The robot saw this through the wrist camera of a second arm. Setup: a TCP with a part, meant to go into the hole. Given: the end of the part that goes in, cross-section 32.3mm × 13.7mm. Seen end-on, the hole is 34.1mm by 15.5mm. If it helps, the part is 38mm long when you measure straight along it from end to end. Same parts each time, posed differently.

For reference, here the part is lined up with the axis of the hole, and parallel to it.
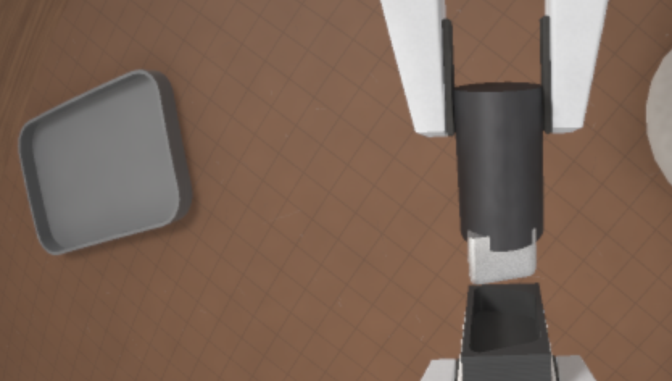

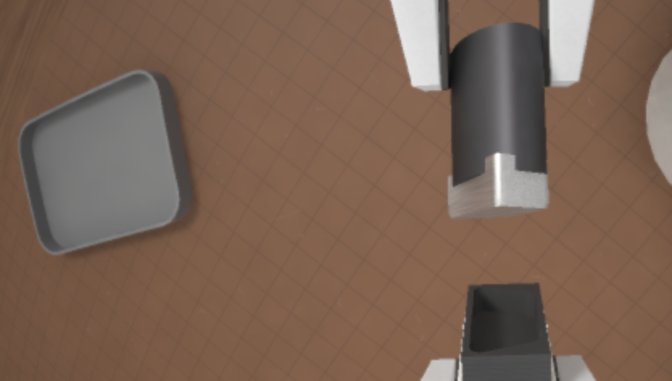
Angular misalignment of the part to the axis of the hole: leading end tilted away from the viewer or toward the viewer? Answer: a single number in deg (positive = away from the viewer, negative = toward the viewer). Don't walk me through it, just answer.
-20.9
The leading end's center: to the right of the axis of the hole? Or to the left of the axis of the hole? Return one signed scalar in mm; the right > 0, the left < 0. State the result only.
-0.6
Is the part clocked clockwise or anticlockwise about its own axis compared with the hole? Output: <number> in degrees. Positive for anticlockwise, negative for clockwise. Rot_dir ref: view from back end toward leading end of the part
+22.2

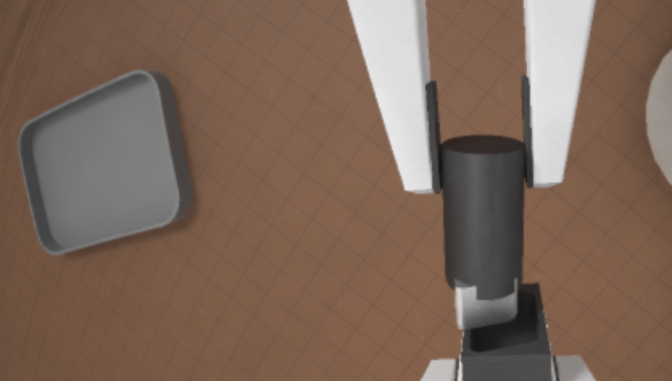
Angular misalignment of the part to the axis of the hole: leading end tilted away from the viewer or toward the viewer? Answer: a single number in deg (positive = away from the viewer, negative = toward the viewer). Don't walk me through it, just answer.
-1.5
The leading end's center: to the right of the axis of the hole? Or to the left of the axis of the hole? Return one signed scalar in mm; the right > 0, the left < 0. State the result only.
-4.8
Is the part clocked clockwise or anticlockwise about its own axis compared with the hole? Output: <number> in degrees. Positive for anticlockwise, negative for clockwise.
+4.4

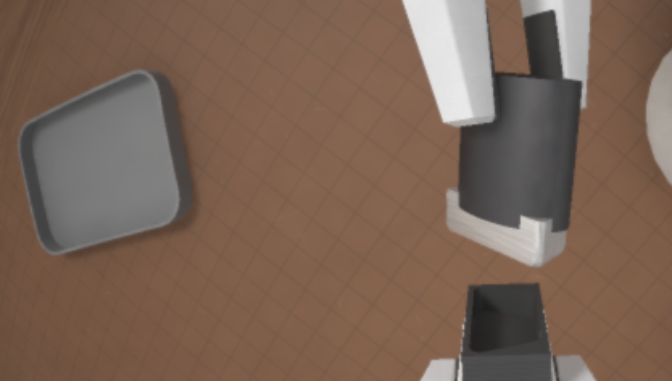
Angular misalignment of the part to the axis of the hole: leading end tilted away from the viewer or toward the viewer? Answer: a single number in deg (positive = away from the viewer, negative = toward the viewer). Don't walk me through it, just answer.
-0.3
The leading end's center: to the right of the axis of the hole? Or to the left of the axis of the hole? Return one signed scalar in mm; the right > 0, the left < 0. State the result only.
+1.4
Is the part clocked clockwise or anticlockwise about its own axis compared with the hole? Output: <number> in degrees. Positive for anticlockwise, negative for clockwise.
+40.4

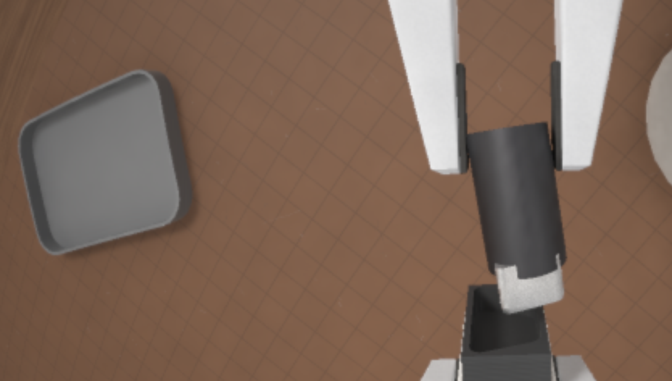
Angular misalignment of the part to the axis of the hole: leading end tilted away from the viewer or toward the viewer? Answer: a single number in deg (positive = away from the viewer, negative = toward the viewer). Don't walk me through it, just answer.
-7.6
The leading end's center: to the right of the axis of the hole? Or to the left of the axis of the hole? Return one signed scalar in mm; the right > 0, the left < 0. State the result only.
+6.4
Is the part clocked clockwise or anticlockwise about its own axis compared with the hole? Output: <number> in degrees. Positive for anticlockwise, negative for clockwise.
0.0

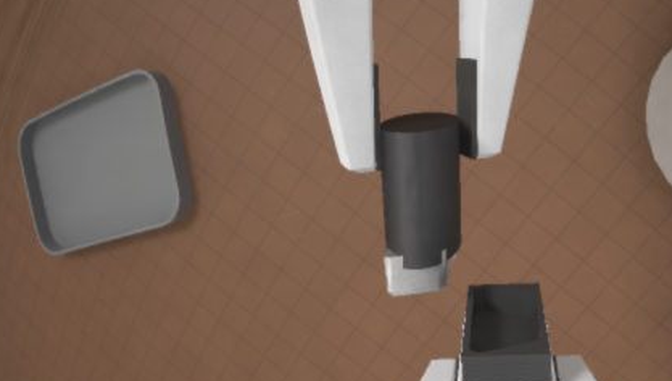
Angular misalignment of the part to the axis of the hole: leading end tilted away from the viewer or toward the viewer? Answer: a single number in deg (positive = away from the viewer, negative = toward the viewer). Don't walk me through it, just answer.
+1.6
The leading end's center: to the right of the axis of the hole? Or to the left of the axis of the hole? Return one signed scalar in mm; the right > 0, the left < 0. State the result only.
-18.5
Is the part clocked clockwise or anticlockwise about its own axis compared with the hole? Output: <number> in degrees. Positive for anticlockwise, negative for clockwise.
-2.3

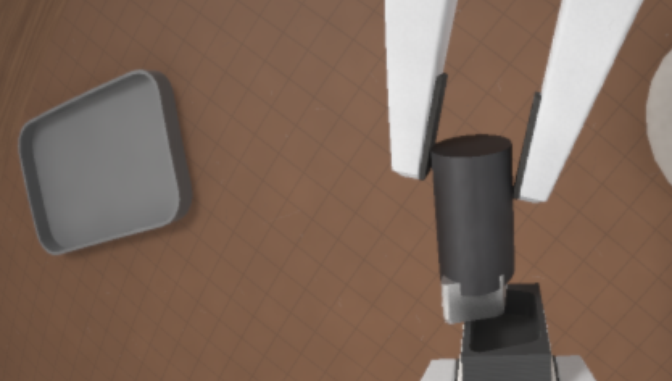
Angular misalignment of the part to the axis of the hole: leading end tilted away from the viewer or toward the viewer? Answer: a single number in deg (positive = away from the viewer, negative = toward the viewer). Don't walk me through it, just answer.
0.0
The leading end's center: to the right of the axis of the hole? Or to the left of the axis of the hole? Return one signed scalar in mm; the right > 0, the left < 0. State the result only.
-6.0
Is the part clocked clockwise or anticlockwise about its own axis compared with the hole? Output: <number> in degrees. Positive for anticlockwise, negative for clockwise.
-3.1

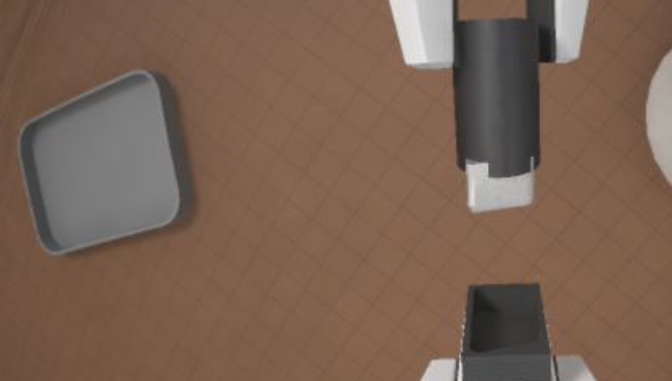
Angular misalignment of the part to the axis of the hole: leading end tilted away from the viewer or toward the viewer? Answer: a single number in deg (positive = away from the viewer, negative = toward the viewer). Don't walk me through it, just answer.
+1.6
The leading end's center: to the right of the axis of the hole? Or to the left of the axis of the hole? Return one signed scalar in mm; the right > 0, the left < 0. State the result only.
-0.4
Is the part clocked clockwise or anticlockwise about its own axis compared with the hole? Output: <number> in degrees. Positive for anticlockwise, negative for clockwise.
+2.0
